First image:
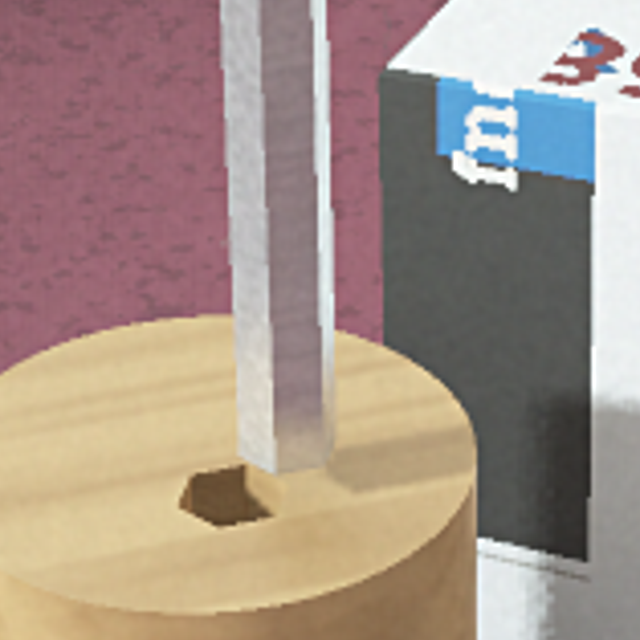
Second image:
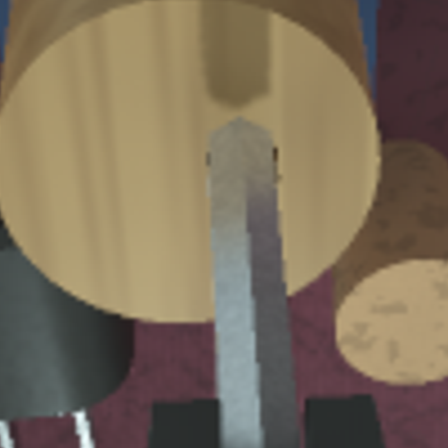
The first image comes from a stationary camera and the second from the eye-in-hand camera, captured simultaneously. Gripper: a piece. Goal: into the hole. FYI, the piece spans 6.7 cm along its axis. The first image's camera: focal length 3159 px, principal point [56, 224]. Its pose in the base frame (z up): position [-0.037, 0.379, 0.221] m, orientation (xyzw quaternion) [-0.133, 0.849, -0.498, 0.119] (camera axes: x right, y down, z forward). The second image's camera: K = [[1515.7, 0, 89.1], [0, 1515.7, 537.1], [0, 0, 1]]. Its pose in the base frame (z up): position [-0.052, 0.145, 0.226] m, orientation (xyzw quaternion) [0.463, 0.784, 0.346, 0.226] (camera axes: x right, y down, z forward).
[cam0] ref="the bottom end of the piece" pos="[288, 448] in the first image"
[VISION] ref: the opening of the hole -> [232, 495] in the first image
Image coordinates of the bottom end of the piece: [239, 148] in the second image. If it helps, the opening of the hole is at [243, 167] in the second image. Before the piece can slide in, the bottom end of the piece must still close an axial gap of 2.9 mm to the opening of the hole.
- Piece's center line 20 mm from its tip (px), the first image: [280, 204]
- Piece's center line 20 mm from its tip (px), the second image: [248, 275]
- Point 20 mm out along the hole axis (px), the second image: [250, 293]
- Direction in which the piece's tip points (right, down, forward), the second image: [0.03, -0.75, 0.66]
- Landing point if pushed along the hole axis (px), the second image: [238, 131]
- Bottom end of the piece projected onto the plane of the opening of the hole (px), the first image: [289, 482]
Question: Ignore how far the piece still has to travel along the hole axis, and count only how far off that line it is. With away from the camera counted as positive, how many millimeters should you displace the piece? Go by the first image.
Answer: -1 mm
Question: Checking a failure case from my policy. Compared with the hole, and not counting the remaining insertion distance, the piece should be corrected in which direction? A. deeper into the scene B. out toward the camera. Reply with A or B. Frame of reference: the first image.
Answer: B
